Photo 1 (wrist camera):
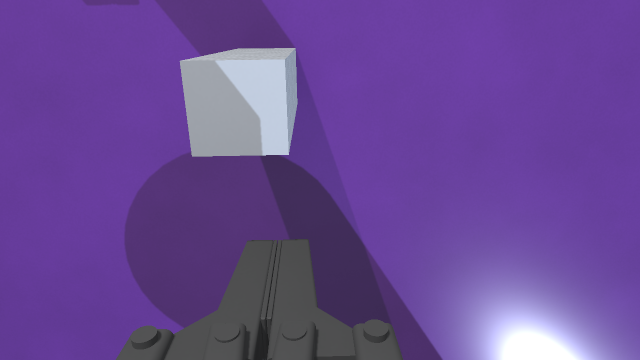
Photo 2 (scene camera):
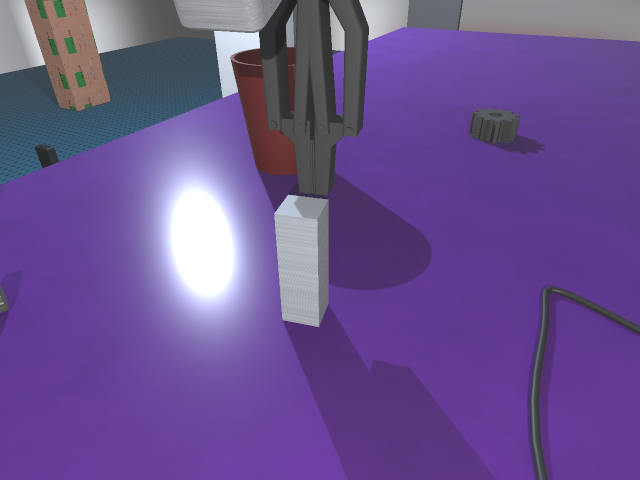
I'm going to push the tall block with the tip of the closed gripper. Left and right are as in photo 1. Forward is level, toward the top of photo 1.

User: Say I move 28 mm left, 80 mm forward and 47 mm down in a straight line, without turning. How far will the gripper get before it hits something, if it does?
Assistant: About 36 mm
